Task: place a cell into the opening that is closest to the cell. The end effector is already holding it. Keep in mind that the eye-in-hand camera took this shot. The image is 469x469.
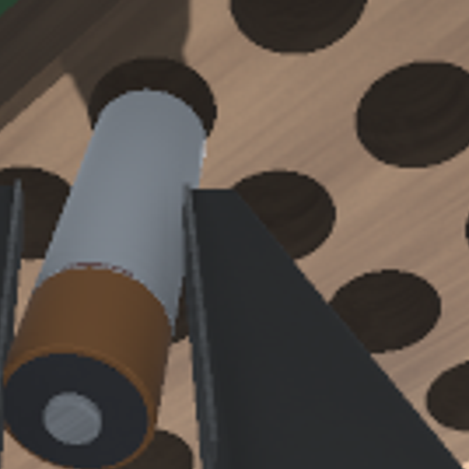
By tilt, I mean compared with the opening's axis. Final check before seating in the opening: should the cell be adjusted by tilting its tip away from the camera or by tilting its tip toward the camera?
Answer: It should be adjusted by tilting its tip 6° toward the camera.
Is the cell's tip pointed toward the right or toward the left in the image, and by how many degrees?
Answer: Toward the right, 8°
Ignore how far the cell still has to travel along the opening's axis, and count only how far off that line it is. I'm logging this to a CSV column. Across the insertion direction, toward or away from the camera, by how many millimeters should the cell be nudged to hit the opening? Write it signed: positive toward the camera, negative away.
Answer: 2
